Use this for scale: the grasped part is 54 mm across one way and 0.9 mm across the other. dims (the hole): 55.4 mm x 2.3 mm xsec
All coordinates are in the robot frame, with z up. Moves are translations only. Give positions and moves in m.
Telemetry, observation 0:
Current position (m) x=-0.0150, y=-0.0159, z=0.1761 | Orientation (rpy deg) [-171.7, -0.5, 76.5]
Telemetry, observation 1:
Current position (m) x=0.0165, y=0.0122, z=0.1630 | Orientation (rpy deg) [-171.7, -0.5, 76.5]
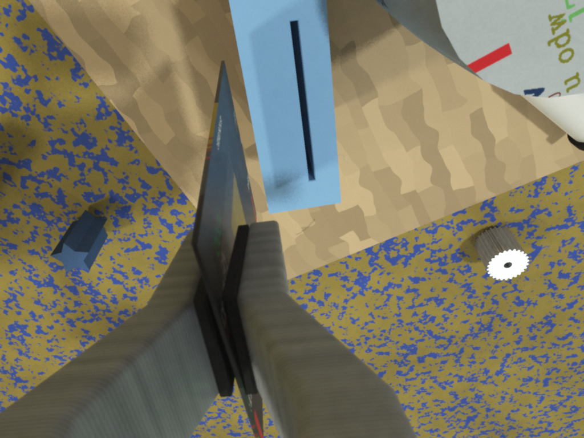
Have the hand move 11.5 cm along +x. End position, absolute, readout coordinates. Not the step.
x=0.1315, y=0.0122, z=0.1630
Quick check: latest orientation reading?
[-171.7, -0.5, 76.5]
